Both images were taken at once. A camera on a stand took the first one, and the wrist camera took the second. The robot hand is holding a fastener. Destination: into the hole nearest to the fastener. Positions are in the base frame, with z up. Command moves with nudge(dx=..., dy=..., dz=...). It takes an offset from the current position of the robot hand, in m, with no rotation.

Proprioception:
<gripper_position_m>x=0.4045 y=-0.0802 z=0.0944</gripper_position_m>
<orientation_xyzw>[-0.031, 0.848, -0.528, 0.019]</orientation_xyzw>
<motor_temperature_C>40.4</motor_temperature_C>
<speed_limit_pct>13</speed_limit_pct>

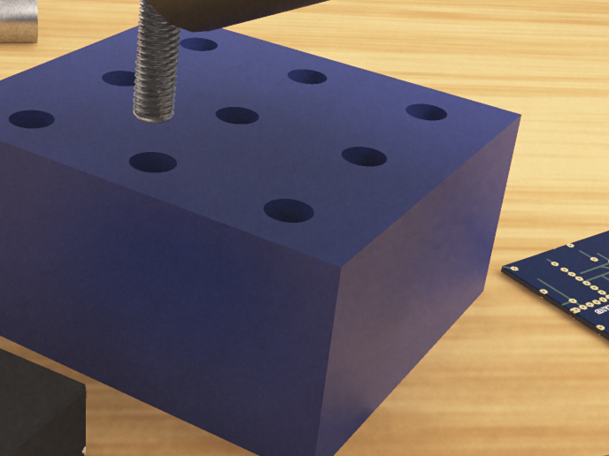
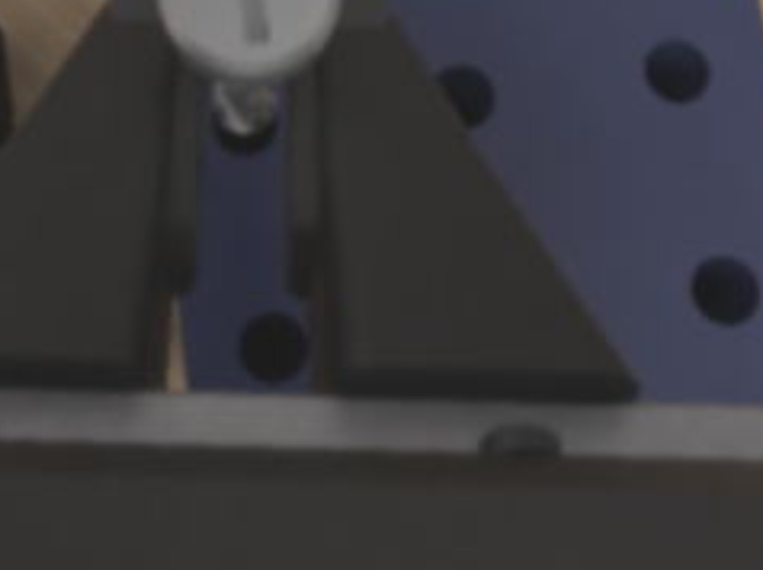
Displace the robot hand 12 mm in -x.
nudge(dx=-0.0120, dy=0.0000, dz=0.0000)
